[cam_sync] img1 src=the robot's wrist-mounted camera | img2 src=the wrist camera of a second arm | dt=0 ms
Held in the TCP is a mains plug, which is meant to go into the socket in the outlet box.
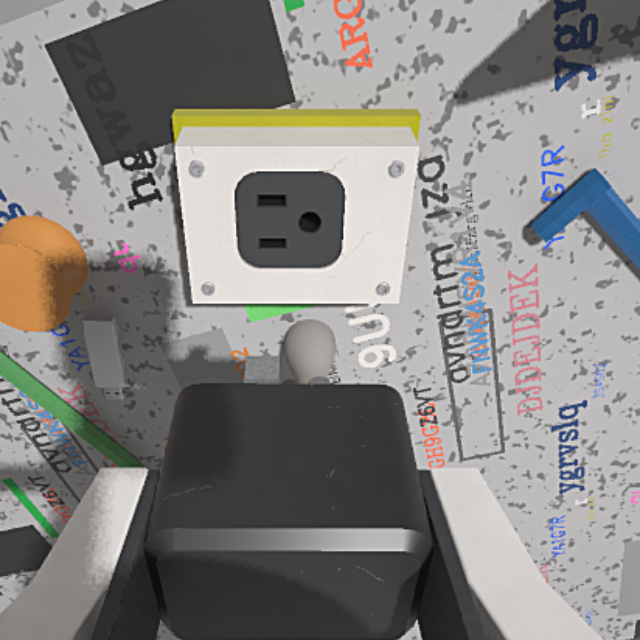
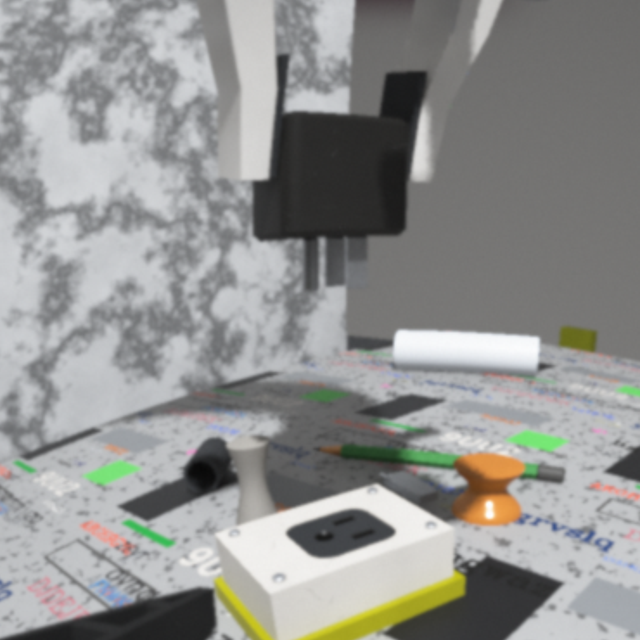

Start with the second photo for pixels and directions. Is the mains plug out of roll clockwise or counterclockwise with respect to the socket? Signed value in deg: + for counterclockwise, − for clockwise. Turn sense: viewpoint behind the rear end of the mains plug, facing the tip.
0.0
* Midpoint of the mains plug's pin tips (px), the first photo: x=289, y=384
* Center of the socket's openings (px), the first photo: x=289, y=223
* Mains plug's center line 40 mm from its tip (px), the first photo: x=288, y=544
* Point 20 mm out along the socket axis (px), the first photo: x=289, y=253
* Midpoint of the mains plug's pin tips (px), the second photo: x=329, y=288
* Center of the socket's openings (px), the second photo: x=340, y=531
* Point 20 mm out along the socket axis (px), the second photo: x=336, y=474
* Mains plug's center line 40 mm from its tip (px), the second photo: x=330, y=153
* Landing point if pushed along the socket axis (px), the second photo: x=340, y=531
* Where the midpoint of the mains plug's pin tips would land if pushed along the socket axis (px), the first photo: x=289, y=223
